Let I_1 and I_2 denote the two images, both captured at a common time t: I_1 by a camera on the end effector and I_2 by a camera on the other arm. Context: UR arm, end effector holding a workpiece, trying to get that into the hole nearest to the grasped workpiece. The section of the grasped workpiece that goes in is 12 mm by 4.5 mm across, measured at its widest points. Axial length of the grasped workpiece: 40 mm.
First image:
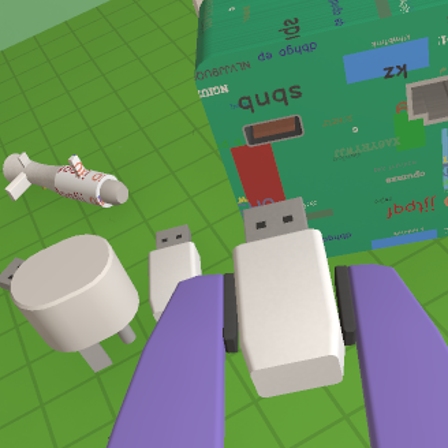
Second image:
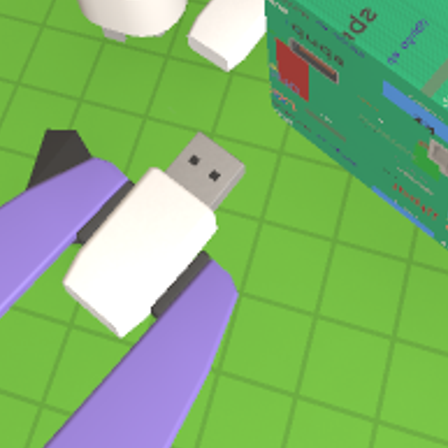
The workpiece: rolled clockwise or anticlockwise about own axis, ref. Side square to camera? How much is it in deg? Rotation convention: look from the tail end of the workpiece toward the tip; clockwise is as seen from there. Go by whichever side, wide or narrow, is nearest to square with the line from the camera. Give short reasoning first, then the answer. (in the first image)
Across its tip, its midline runs from (244, 217) to (303, 204)
Square to the camera, that would run from (244, 215) to (303, 206)
So it's rolled about 6° anticlockwise
=> Anticlockwise, 6°
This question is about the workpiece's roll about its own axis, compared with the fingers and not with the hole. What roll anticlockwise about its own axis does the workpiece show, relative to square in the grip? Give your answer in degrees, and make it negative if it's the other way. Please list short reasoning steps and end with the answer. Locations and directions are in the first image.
Across its tip, its midline runs from (244, 217) to (303, 204)
Square in the fingers, that would run from (244, 214) to (303, 207)
So it's rolled about 9° anticlockwise
=> +9
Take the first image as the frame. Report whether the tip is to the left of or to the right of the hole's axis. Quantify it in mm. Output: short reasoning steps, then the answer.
Tip at (274, 210), hole at (273, 130)
Gap along the axis ≈ 28.7 mm
Pushed straight in, it lands at (269, 124)
Its miss has a component of 3.8 px to the left
Scale that way ≈ 4.4 px/mm
Offset = 3.8 / 4.4 = 0.9 mm
=> Left, 0.9 mm
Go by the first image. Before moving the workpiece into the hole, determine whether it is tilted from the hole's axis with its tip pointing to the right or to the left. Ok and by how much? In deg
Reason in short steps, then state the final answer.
Tip at (274, 210)
30 mm back along its center line: (290, 327)
If it were straight, that would be at (280, 329)
The difference has a component of 9.8 px to the right
At about 5.83 px/mm, that's 9.8 / 5.83 = 1.7 mm
Its tail end leans asin(1.7 / 30) = 3° that way, so its tip points to the left
=> Left, 3°
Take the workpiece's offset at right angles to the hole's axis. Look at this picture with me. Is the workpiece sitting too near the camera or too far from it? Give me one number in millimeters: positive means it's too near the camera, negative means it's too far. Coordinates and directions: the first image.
+1.8 mm
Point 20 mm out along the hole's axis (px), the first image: (276, 188)
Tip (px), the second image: (222, 151)
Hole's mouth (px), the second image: (313, 60)
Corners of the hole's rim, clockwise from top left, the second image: (290, 38), (337, 72), (336, 83), (291, 49)
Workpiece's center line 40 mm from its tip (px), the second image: (92, 308)
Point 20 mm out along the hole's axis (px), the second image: (252, 126)
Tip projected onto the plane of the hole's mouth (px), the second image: (311, 55)
